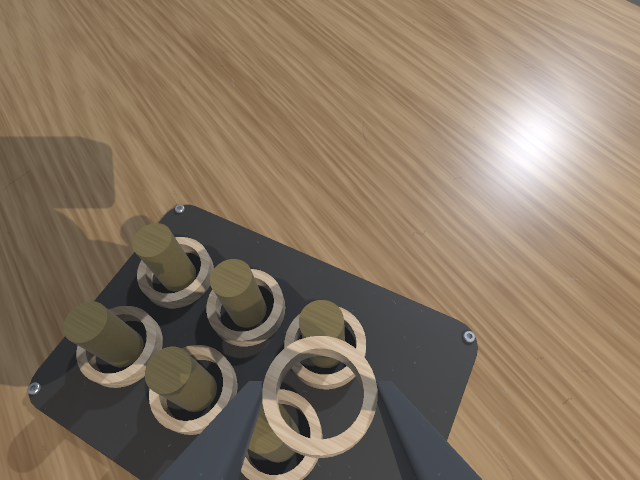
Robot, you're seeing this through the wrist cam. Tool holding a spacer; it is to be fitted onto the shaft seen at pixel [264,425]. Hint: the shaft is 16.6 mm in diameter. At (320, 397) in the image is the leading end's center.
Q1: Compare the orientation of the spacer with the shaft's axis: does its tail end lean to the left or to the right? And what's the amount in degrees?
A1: right, 3 degrees

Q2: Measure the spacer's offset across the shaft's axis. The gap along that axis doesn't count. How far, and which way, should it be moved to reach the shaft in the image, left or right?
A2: 18.8 mm left

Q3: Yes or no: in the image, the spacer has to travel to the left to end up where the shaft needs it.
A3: Yes

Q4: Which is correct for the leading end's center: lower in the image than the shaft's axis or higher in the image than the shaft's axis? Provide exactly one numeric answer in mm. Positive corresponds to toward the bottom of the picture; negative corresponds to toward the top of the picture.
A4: -6.5

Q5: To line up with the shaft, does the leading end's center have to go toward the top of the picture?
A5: no

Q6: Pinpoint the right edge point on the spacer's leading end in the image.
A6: (374, 397)

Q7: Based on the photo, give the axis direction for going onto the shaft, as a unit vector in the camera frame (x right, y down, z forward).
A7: [0.06, 0.51, 0.86]

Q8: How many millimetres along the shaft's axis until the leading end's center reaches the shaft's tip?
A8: Can't tell exactly when looking along the axis: about 0 to 13 mm. A look from the side would settle it.

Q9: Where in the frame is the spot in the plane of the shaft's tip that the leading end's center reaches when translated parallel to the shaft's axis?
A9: (322, 403)

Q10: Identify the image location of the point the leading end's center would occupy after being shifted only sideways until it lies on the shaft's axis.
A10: (258, 420)
